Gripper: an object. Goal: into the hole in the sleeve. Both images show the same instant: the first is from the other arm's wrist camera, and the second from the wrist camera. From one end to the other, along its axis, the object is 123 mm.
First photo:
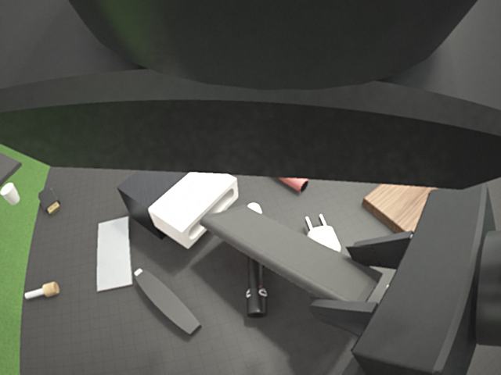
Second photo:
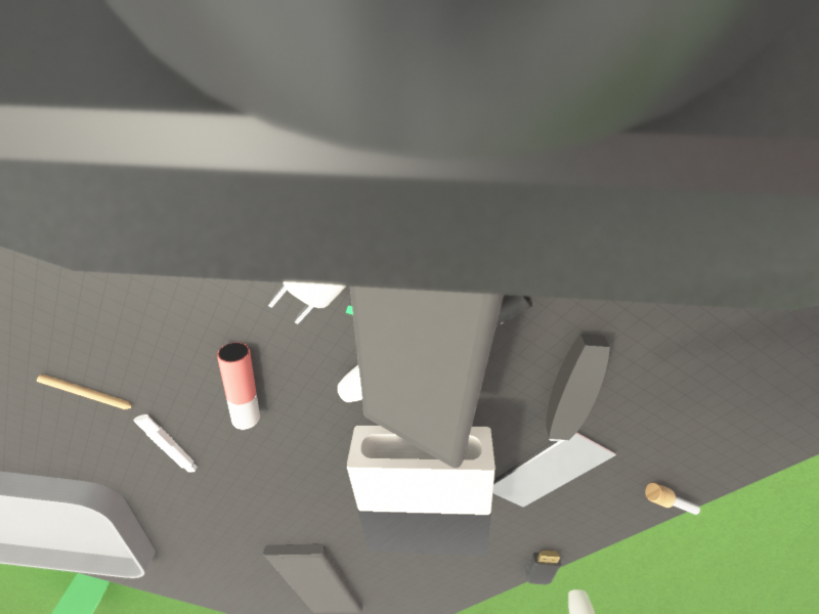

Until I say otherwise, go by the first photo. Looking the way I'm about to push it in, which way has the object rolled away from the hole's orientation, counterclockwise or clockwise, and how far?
Clockwise, 28°.

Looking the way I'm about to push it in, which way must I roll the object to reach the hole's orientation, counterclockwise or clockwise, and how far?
Counterclockwise, 28°.

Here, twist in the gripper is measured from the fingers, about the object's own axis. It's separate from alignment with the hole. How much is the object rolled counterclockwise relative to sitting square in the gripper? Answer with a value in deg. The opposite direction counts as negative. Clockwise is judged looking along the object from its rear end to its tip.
-28

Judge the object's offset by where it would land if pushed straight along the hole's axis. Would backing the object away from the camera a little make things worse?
Yes

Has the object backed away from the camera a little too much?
Yes

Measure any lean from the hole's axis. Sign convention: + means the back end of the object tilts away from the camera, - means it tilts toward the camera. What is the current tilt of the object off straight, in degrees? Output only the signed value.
-9
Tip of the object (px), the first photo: (224, 214)
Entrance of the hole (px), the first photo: (212, 212)
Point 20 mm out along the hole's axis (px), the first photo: (233, 223)
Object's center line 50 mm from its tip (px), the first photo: (275, 243)
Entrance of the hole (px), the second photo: (420, 446)
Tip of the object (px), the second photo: (411, 434)
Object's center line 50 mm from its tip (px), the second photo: (414, 366)
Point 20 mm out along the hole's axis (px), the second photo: (418, 418)
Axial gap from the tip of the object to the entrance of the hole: 0.009 m
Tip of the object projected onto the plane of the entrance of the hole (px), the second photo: (412, 446)
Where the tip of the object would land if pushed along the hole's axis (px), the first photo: (215, 209)
